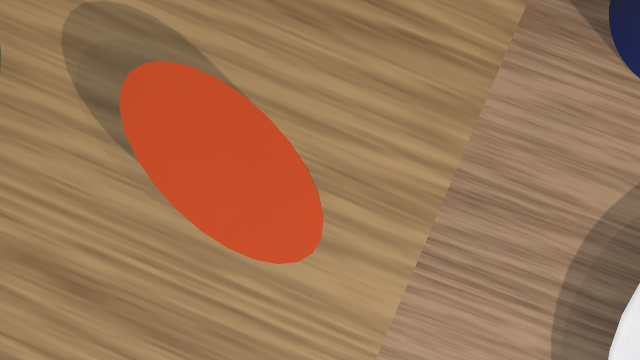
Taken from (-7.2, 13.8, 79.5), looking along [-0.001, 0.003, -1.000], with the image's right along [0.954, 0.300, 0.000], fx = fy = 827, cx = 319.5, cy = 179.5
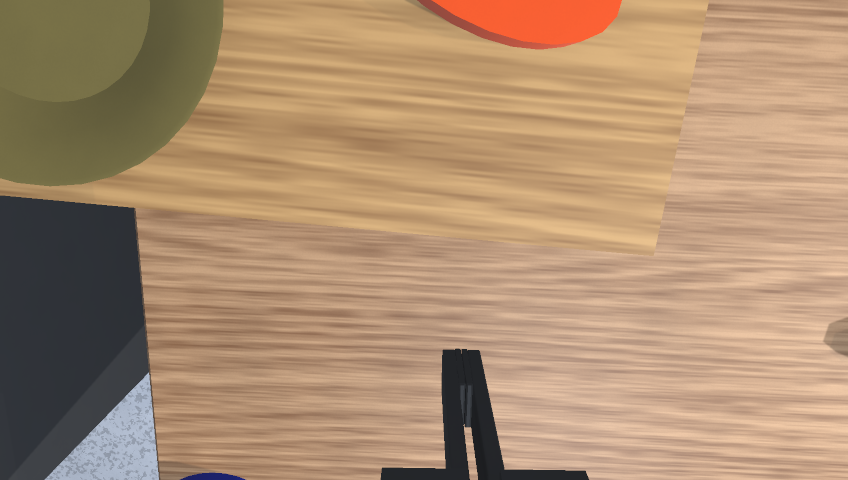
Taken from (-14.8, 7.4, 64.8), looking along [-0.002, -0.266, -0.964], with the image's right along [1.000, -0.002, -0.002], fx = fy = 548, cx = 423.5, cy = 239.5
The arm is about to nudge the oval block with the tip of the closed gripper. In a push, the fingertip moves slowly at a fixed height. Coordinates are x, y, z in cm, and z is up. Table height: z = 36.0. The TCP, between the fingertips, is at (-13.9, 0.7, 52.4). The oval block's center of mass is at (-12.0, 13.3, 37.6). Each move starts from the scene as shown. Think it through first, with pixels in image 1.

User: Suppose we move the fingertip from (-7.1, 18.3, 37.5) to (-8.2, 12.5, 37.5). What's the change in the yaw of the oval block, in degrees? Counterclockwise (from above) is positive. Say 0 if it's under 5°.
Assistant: Center of mass: (225, 163)
Path: (347, 98) to (292, 201)
Looking along the push, its line passes 3.9 cm left of the center of mass.
Pushing on the left turns it clockwise.
Answer: -20

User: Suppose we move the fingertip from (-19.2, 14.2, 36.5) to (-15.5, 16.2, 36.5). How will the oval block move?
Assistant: Center of mass: (225, 163)
Path: (101, 107) to (179, 91)
Looking along the push, its line passes 4.1 cm left of the center of mass.
Pushing on the left turns it clockwise.
Answer: It slides, and turns clockwise by about 20° (seen from above).

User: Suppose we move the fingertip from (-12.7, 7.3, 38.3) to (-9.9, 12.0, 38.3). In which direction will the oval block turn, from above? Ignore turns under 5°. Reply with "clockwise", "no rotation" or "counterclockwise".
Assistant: Center of mass: (225, 163)
Path: (174, 274) to (257, 201)
Looking along the push, its line passes 2.6 cm right of the center of mass.
Pushing on the right turns it counterclockwise.
Answer: counterclockwise

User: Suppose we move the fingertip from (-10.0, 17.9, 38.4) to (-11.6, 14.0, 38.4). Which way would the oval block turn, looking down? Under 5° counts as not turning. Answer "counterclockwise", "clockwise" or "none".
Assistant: Center of mass: (225, 163)
Path: (289, 87) to (235, 152)
Looking along the push, its line passes 0.2 cm left of the center of mass.
That leaves almost no lever to turn it.
Answer: none
